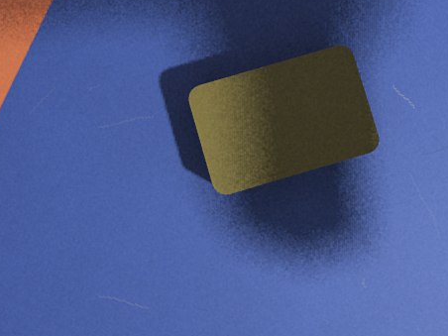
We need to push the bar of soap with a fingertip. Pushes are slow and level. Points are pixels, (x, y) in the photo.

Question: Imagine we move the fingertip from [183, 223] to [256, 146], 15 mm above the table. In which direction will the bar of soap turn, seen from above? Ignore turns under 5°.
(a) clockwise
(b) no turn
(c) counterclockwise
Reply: b
